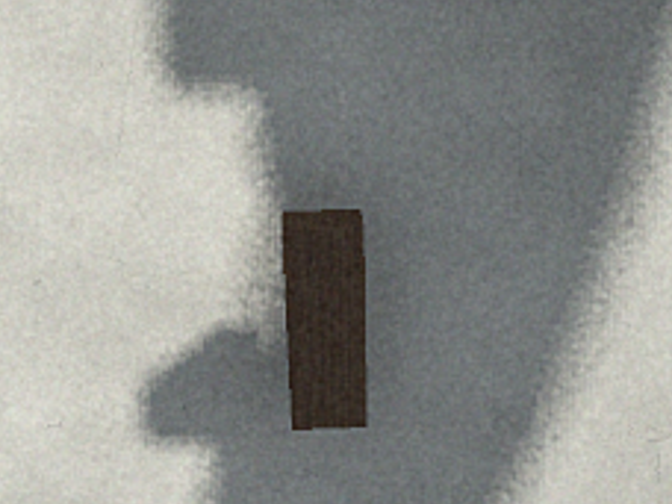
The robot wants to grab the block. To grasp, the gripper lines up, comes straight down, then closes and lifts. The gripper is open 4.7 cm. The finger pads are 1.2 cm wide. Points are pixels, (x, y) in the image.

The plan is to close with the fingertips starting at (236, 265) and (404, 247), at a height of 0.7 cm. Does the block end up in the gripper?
Yes
